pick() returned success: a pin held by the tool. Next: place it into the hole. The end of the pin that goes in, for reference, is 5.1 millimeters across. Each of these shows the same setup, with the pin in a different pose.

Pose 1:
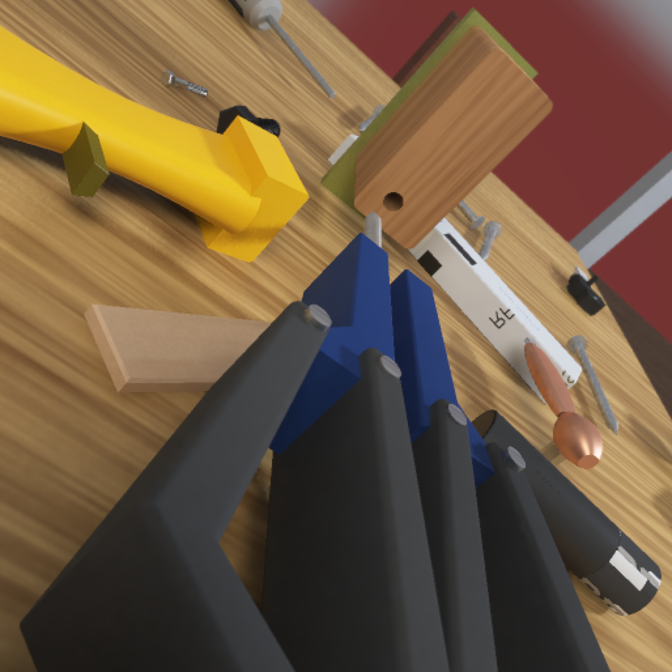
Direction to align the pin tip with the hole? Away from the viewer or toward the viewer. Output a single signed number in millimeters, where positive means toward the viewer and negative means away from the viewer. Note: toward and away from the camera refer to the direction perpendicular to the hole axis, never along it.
-5.2
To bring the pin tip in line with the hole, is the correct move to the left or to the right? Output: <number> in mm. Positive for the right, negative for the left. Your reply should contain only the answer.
6.7
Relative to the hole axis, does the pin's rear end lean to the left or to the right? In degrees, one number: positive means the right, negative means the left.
-1

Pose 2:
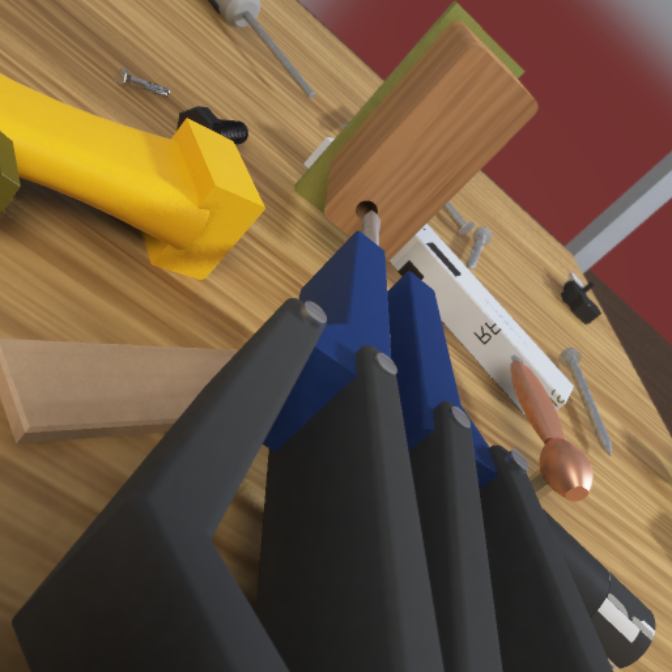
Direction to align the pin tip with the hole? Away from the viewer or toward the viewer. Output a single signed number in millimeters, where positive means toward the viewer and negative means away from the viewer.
-0.7
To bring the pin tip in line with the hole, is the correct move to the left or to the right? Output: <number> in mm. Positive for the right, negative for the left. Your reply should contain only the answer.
-1.5
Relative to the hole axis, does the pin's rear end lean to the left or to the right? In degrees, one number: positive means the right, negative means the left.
-2

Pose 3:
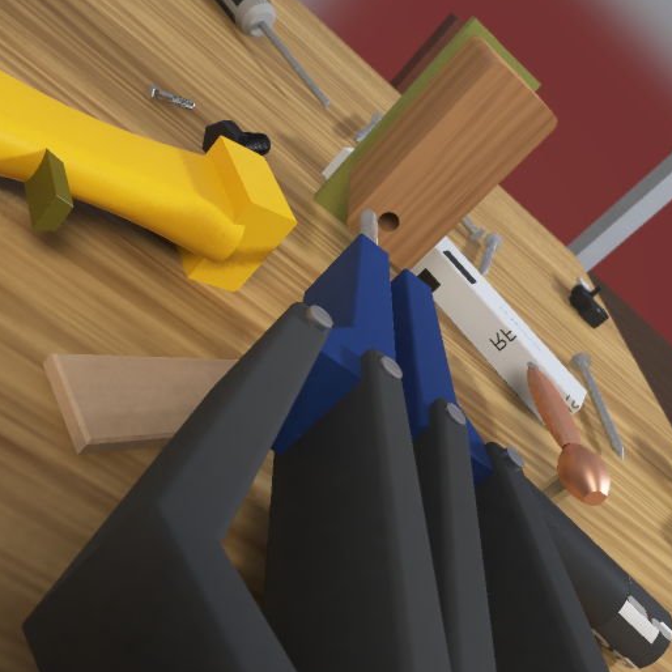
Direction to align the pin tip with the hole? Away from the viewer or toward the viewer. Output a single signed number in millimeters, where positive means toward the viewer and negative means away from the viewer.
-7.2
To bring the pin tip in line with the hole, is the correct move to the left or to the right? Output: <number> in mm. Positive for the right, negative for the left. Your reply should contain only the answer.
6.2
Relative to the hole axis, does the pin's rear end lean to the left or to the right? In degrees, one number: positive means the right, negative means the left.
0

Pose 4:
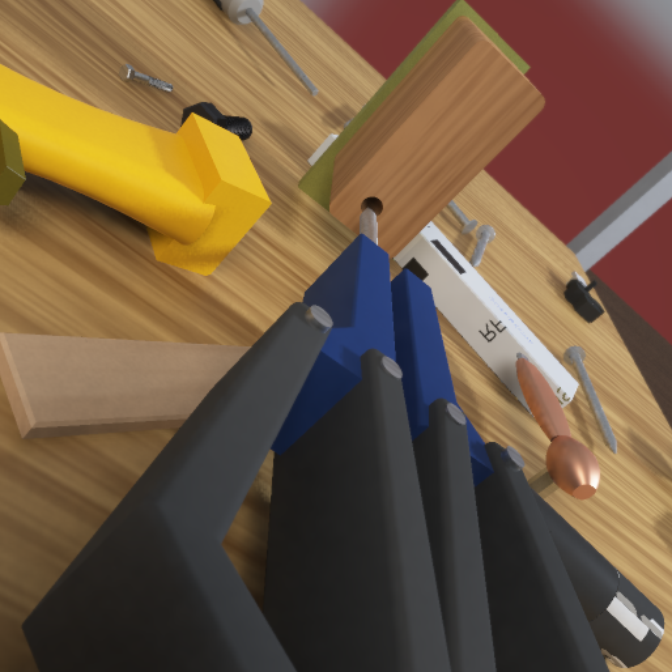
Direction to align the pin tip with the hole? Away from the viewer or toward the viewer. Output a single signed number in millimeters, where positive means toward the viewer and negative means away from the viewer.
-0.2
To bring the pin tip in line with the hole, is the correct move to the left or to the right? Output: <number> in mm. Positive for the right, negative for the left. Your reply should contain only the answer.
1.2
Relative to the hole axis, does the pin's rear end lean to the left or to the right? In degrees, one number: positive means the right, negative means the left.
0

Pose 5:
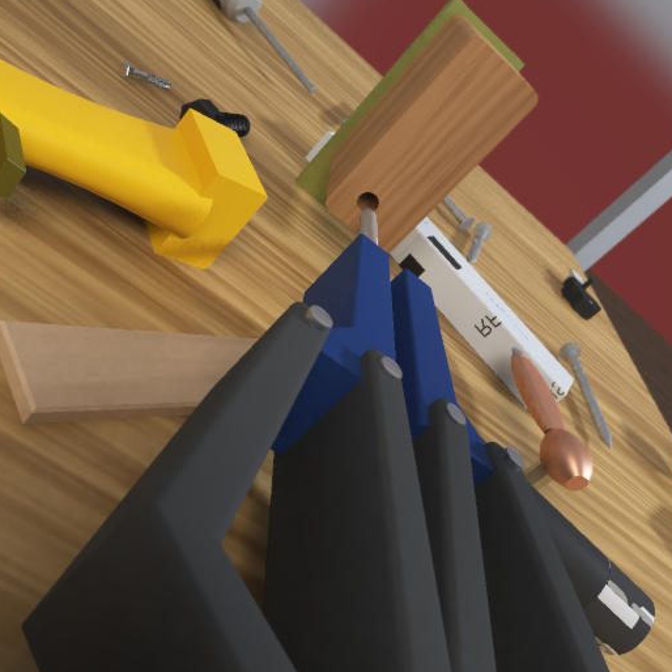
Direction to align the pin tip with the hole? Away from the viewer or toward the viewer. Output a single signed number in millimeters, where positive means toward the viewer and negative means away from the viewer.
0.0
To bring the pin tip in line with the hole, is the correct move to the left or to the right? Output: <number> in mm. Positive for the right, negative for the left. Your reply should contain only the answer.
0.0
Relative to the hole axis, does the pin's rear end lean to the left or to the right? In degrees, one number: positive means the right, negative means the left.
0

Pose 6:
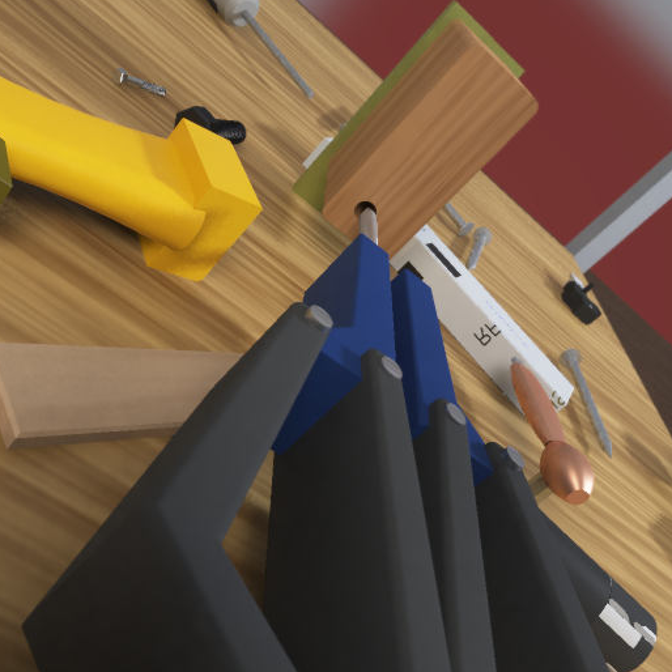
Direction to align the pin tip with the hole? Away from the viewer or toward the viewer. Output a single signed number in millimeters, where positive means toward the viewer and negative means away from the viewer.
-1.1
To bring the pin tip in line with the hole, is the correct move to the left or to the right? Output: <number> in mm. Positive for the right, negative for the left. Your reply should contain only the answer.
-0.8
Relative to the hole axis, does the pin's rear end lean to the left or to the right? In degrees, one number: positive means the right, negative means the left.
0
